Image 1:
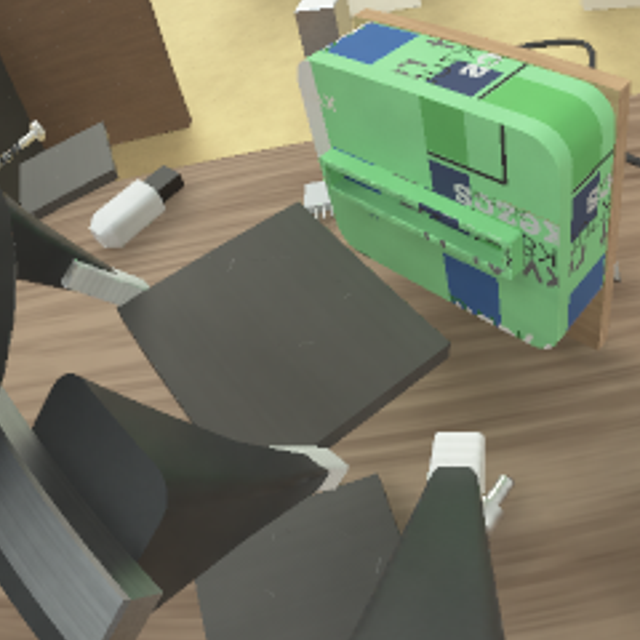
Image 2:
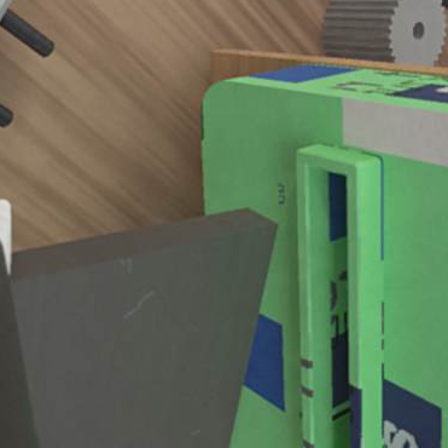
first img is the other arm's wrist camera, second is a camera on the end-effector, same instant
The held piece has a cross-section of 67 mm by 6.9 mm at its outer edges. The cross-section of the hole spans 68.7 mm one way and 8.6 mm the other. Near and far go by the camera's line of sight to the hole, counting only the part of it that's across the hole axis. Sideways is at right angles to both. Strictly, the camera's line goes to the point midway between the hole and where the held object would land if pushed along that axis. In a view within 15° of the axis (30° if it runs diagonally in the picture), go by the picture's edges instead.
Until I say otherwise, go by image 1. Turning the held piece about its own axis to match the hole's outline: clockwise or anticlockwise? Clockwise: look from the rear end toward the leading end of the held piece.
Anticlockwise

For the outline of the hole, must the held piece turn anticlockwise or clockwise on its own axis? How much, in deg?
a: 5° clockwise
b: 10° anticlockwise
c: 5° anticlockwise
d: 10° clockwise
b

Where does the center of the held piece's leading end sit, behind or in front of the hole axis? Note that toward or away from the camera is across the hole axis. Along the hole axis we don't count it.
Behind

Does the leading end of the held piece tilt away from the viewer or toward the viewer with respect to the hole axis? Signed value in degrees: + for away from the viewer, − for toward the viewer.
-1

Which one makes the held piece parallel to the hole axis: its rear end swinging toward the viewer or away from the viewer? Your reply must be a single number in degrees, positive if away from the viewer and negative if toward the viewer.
-1

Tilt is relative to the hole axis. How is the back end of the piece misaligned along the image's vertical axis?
Tilted up

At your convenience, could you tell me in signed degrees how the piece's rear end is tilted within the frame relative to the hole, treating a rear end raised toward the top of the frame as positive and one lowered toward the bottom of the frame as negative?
+9°
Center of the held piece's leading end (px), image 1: [367, 273]
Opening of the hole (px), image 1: [406, 214]
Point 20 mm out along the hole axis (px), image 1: [359, 255]
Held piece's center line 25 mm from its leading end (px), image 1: [295, 320]
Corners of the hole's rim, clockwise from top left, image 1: [325, 166], [501, 248], [502, 271], [331, 187]
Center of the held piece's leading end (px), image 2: [227, 381]
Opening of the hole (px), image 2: [328, 343]
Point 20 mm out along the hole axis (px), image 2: [250, 378]
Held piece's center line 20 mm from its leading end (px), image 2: [146, 412]
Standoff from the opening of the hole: 21 mm
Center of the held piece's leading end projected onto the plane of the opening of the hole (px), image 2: [307, 345]
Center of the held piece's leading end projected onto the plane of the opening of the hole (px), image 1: [415, 230]
